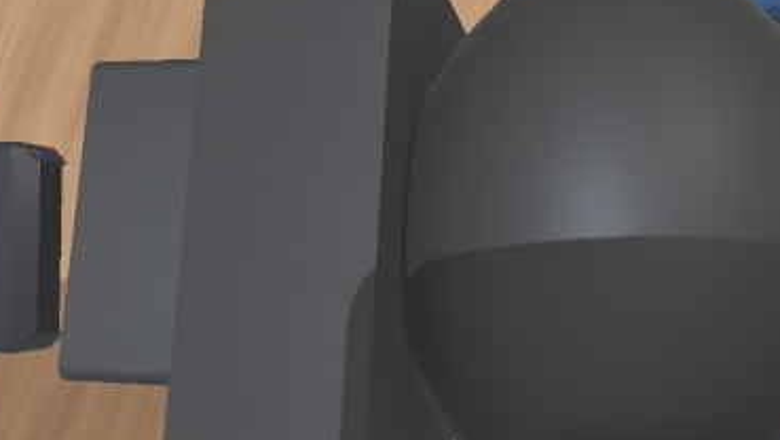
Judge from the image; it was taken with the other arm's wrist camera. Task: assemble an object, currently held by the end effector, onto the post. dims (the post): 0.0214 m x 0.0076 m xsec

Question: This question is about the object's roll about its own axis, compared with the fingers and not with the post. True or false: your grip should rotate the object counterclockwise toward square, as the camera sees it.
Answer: False

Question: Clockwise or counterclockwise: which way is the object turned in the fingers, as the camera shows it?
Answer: counterclockwise

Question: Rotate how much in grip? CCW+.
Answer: -31°

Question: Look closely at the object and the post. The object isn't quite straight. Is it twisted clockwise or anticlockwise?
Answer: clockwise

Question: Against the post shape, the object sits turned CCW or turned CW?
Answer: CW

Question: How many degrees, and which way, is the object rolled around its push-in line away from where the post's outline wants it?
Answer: 9° clockwise.

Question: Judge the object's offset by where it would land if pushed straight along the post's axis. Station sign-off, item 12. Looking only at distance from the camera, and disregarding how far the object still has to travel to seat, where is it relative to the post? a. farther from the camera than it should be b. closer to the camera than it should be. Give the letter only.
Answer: a

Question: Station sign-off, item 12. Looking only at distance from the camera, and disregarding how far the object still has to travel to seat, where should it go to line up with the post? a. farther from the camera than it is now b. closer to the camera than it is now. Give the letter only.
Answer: b

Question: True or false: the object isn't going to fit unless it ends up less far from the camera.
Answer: True

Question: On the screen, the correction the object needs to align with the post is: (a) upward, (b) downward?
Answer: (b) downward
